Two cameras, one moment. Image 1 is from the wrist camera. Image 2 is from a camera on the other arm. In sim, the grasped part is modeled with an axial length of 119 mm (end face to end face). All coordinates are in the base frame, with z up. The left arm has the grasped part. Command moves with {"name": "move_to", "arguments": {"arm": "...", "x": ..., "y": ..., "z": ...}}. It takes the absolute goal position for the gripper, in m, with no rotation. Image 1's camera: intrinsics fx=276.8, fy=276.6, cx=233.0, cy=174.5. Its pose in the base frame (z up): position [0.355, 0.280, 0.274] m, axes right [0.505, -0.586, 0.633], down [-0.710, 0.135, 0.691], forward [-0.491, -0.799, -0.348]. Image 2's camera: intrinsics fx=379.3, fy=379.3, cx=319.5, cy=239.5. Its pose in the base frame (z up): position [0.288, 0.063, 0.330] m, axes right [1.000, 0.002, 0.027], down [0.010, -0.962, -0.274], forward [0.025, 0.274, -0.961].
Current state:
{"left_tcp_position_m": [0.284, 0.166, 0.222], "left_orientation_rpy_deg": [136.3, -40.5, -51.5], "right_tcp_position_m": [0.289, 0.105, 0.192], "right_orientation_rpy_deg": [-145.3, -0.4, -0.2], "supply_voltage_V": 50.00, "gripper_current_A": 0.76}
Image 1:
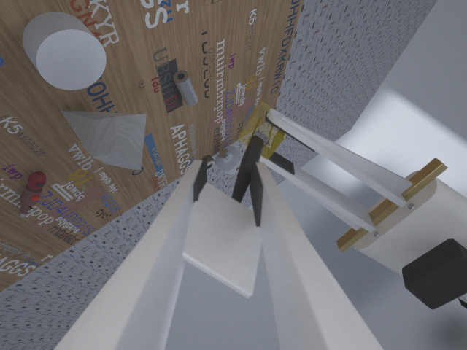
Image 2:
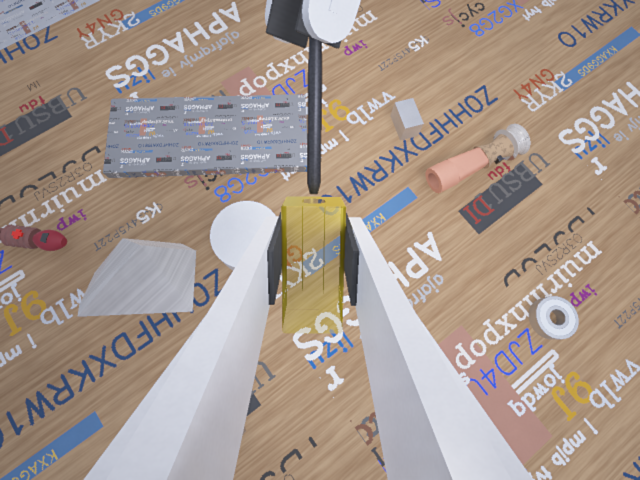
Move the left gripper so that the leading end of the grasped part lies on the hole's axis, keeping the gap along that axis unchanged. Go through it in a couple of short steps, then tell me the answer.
Now at [0.284, 0.166, 0.222]
Move by [0.000, -0.001, 0.001]
x: 0.284 + 0.000 = 0.284
y: 0.166 - 0.001 = 0.165
z: 0.222 + 0.001 = 0.223
Answer: {"name": "move_to", "arguments": {"arm": "left", "x": 0.284, "y": 0.165, "z": 0.223}}
